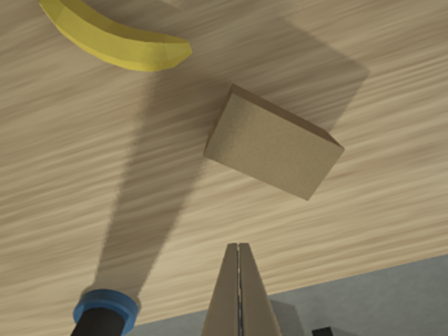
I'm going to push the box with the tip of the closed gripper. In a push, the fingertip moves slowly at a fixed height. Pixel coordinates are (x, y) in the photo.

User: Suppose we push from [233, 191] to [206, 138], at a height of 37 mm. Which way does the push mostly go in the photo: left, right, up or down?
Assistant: up

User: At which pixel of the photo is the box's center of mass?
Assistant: [269, 141]

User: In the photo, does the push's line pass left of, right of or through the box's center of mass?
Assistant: Left of it

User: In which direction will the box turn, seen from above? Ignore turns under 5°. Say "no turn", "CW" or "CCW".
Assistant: CW
